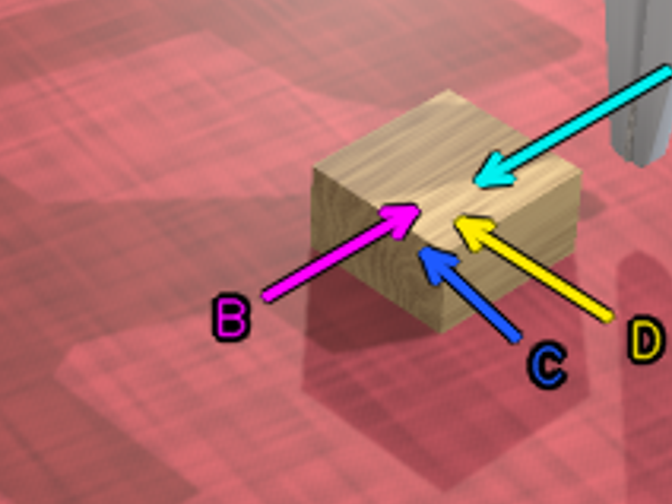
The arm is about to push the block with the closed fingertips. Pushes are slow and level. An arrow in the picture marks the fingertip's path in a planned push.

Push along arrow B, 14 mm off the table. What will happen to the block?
It slides along with almost no turn.
